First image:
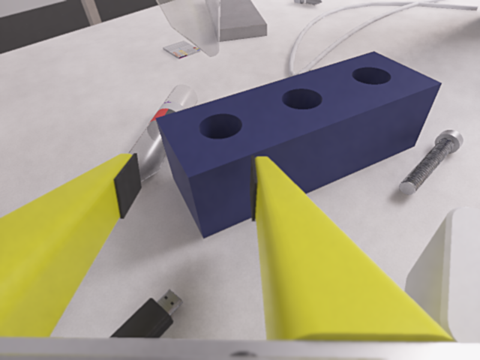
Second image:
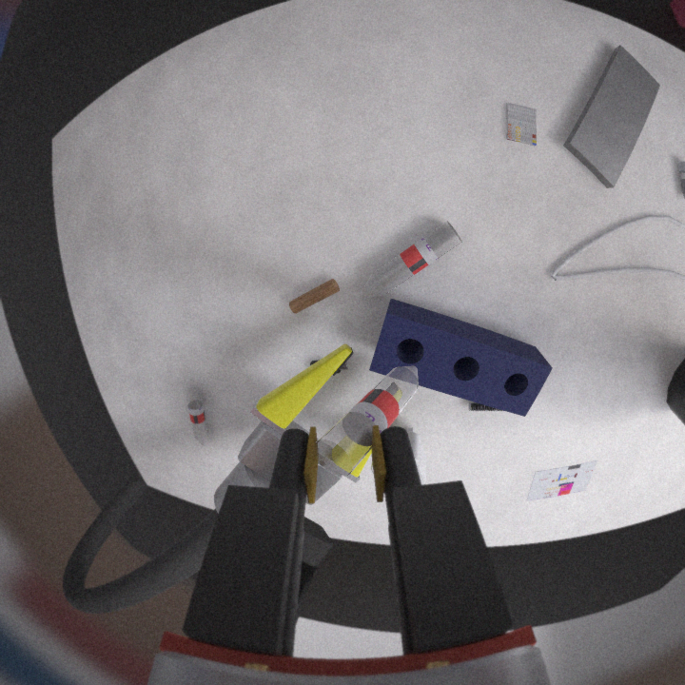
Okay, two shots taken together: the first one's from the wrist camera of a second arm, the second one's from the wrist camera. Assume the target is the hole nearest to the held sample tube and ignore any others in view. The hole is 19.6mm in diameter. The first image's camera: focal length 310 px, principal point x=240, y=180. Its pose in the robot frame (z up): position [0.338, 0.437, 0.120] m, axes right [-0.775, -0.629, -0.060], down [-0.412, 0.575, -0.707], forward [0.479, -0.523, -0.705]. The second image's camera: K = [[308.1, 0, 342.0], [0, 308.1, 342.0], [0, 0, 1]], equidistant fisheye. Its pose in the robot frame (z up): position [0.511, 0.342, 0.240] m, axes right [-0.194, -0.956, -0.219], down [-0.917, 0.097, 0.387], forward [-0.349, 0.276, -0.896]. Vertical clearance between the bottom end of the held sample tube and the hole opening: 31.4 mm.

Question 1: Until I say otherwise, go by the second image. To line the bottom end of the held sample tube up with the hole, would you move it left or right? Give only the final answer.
Left
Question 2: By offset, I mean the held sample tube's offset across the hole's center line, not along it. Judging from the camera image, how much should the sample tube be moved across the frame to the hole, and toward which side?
2.8 mm toward the left
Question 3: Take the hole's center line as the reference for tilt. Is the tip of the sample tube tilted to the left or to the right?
The tip is tilted to the right.
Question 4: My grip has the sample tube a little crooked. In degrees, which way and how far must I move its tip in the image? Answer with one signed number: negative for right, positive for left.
21°
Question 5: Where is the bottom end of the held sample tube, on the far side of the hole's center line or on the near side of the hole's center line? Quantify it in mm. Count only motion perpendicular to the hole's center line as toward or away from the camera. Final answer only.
2.4 mm to the near side
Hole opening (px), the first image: x=220, y=125
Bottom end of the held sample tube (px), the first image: x=213, y=52
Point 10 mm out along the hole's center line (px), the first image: x=218, y=106
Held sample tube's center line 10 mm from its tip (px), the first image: x=202, y=29
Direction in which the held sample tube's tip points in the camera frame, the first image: [0.32, 0.48, 0.82]
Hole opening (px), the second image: x=410, y=351
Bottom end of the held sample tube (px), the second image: x=413, y=369
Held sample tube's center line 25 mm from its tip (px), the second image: x=397, y=388
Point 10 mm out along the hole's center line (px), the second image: x=410, y=357
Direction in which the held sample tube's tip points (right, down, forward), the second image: [0.55, -0.35, 0.76]
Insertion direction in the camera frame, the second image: [0.22, -0.39, 0.90]
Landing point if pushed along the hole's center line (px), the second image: x=414, y=348
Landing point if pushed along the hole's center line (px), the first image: x=221, y=121
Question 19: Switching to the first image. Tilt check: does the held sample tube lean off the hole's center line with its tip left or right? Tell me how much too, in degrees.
17° right
